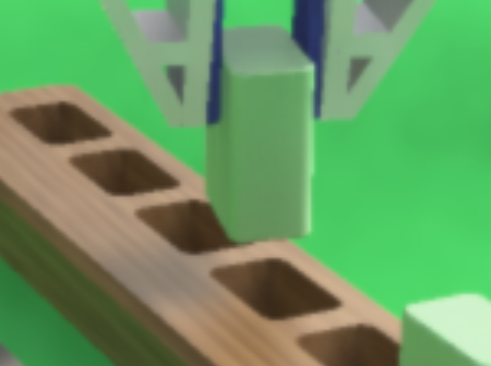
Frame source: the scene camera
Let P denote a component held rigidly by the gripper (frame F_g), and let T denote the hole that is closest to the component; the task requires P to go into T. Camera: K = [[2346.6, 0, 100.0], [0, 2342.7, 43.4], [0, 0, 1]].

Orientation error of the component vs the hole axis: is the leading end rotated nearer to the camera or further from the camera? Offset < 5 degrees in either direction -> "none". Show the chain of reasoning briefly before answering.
If it were straight, the component would be seen about 68° from end-on
It's seen about 66° from end-on
Its back end leans 68 - 66 = 2° nearer to the camera, so its leading end points further from the camera
=> none
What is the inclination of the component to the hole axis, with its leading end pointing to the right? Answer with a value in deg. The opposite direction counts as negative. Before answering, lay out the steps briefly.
Leading end at (256, 214)
20 mm back along its center line: (258, 65)
If it were straight, that would be at (260, 63)
The difference has a component of 2.4 px to the left
At about 8.15 px/mm, that's 2.4 / 8.15 = 0.3 mm
Its back end leans asin(0.3 / 20) = 1° that way, so its leading end points to the right
=> 1
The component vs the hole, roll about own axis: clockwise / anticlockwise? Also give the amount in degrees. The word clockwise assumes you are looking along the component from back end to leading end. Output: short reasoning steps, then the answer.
Across its leading end, its midline runs from (216, 217) to (296, 210)
Matched to the hole, that would run from (220, 222) to (292, 206)
So it's rolled about 15° clockwise
=> 15 degrees clockwise
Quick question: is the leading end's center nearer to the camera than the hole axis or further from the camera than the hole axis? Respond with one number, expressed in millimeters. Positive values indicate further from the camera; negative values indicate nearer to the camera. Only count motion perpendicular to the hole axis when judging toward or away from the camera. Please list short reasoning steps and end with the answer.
Leading end at (256, 214), hole at (274, 288)
Gap along the axis ≈ 8.1 mm
Pushed straight in, it lands at (255, 273)
Its miss has a component of 14.1 px further from the camera
Scale that way ≈ 3.2 px/mm
Offset = 14.1 / 3.2 = 4.4 mm
=> 4.4
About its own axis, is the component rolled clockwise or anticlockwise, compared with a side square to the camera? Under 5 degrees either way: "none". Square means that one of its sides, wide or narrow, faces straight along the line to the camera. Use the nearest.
Anticlockwise
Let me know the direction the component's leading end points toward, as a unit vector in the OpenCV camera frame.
[0.01, 0.94, 0.35]
